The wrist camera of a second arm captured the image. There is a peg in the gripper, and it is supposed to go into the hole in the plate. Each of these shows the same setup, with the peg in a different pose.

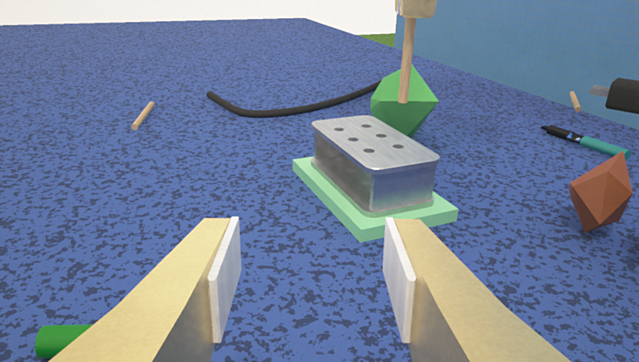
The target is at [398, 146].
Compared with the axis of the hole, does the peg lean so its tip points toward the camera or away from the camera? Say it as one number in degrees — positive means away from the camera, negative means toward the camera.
0.0
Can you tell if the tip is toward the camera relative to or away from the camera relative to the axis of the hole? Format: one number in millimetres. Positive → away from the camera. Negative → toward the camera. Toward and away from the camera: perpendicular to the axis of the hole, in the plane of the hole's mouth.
0.0
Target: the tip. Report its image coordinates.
[402, 101]

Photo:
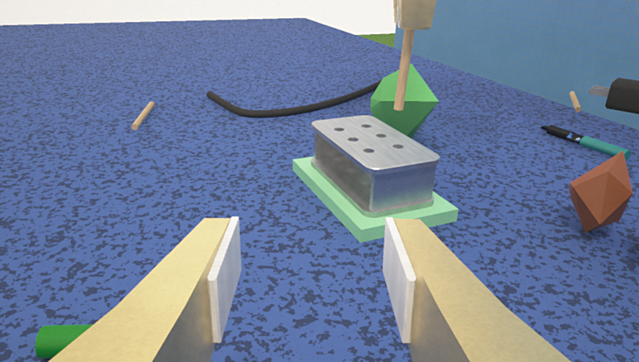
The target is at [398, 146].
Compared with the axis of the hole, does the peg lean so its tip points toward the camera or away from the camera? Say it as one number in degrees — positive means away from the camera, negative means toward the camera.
-0.6
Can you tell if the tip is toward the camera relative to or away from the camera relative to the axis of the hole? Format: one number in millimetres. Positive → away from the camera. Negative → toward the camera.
7.6
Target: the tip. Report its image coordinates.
[398, 109]

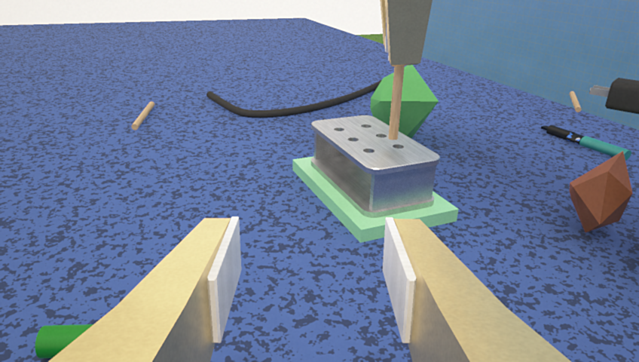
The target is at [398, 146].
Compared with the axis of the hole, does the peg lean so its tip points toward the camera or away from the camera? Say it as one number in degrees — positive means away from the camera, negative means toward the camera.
-1.5
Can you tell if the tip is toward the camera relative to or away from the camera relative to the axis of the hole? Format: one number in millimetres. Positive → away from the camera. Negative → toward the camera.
-0.9
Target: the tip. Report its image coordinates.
[392, 138]

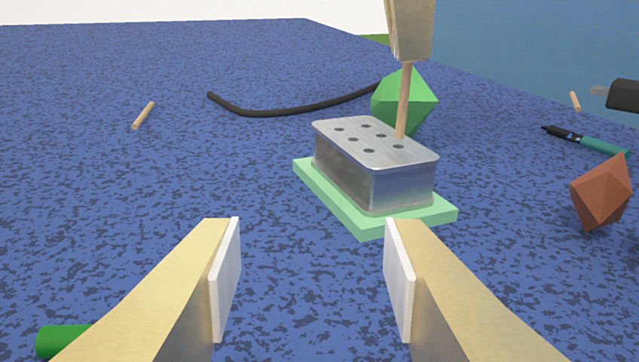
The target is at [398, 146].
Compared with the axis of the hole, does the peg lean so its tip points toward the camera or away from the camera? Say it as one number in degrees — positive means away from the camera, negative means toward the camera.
2.9
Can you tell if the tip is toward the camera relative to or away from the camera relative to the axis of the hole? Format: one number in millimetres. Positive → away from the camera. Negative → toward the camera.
-0.2
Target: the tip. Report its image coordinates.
[399, 137]

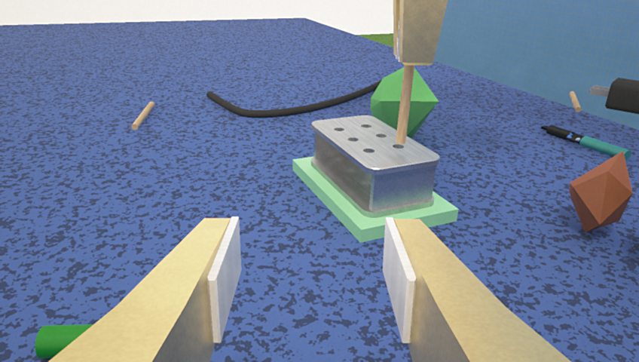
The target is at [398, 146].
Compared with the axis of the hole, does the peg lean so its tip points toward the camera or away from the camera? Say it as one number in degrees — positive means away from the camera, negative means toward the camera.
3.9
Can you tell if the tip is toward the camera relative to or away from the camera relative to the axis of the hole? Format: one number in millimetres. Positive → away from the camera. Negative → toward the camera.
-7.4
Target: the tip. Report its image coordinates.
[400, 141]

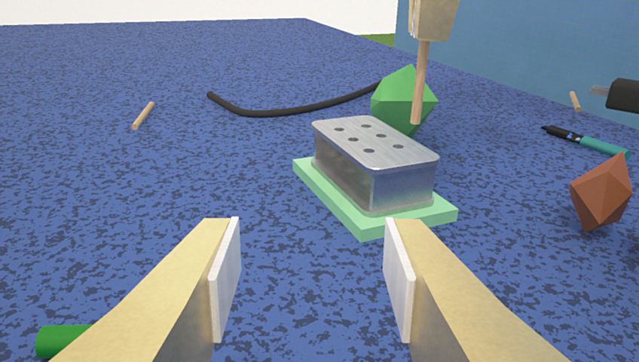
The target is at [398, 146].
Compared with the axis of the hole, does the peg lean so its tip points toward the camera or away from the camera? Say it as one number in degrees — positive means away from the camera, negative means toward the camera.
1.1
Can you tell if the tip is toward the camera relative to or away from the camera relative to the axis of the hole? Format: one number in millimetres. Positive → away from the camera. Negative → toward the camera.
-5.0
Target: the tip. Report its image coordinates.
[415, 122]

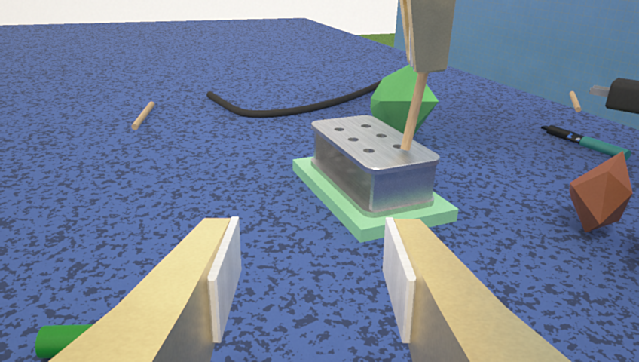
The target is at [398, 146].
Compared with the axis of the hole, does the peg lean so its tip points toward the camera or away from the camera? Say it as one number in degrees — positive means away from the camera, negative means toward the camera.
-4.3
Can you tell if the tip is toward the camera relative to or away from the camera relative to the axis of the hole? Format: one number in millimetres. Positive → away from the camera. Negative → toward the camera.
-6.7
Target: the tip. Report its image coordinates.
[405, 148]

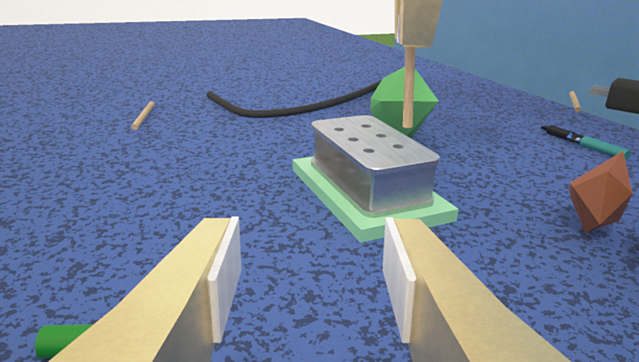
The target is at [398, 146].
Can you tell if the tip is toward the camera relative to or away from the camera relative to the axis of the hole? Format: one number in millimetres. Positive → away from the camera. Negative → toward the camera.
0.9
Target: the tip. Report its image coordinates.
[407, 126]
